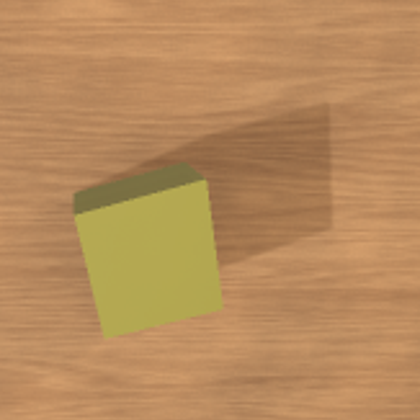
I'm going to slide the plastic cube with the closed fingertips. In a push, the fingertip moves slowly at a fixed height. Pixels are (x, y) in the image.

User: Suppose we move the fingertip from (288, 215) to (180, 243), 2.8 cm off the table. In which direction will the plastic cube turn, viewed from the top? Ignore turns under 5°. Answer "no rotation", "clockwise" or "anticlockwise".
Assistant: no rotation
